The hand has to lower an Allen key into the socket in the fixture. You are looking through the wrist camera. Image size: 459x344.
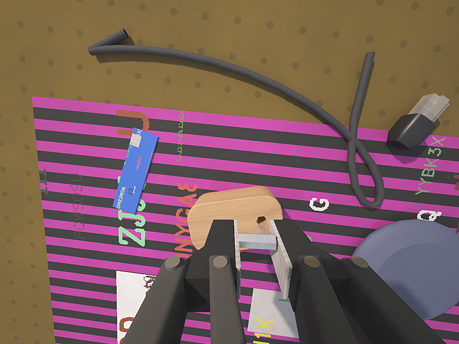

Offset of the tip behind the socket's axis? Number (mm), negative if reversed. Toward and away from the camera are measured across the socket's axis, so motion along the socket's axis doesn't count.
2

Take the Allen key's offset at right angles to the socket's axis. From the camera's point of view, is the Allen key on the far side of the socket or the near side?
The far side

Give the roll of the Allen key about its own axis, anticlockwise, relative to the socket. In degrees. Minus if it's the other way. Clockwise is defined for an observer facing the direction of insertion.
-9

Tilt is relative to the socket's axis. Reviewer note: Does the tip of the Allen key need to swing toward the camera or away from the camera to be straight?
The tip needs to swing 21° toward the camera.

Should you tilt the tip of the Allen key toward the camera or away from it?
toward

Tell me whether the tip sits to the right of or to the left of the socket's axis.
Left

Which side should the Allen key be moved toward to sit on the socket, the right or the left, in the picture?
right

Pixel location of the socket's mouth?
(261, 221)

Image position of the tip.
(260, 230)

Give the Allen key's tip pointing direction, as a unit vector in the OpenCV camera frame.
[0.10, 0.20, 0.98]

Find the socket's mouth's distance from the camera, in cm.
11.5 cm

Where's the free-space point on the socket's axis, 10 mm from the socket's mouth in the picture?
(264, 228)

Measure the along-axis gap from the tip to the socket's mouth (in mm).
8 mm

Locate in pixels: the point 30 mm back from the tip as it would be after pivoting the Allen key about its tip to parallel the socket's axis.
(269, 266)

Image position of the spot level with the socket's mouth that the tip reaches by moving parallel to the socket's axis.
(259, 224)

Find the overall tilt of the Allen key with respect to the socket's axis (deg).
21 degrees
